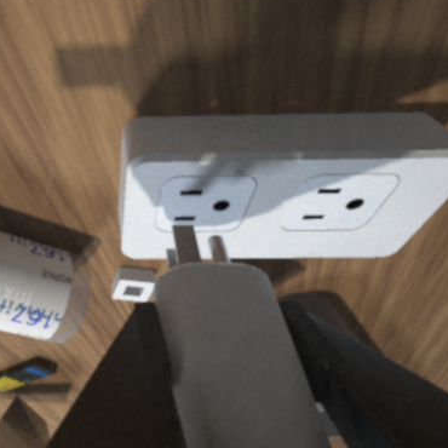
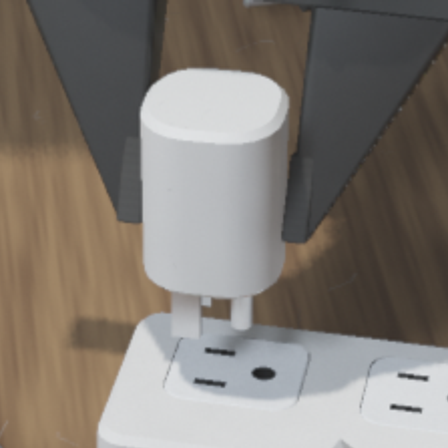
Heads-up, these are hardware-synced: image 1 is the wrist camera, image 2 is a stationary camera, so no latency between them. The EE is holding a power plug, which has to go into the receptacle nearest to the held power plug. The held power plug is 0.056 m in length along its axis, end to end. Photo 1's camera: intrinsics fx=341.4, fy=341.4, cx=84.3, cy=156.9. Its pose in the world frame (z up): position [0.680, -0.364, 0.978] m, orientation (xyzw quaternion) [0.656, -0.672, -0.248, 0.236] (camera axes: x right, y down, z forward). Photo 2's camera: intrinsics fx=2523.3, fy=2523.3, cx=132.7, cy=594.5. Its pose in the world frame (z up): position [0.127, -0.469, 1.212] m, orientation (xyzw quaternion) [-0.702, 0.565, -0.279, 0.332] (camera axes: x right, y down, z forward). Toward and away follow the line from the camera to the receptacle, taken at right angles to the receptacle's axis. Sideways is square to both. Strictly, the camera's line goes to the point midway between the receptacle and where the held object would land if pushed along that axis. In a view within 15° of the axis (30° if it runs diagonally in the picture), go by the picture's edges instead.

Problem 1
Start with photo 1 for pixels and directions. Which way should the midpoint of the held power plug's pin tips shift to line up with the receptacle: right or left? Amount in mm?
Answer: 5 mm right

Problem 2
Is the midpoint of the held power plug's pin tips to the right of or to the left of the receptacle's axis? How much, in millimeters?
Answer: 5 mm left

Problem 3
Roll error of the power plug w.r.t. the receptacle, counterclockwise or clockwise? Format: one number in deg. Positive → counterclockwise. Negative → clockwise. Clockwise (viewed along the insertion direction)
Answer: 0

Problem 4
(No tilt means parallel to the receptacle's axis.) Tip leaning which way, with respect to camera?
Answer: Toward the camera.

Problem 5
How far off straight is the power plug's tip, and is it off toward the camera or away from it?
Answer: 2°, toward the camera

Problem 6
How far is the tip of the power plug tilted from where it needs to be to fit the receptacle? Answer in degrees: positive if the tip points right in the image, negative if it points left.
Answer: +3°

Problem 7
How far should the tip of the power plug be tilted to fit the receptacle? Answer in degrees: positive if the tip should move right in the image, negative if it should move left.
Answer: -3°
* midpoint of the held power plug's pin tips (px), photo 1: (195, 237)
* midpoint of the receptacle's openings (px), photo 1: (203, 206)
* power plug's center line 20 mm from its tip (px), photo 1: (210, 302)
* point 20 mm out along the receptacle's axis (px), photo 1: (221, 258)
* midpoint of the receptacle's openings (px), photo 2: (237, 370)
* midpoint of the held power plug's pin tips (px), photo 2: (215, 322)
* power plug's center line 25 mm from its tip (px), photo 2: (215, 226)
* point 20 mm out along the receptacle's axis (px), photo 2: (241, 293)
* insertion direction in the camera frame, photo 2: [-0.02, 0.78, 0.62]
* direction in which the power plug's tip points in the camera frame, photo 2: [0.02, 0.75, 0.66]
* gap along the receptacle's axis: 12 mm
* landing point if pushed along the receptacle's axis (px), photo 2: (213, 369)
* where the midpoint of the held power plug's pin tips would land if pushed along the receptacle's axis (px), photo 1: (186, 207)
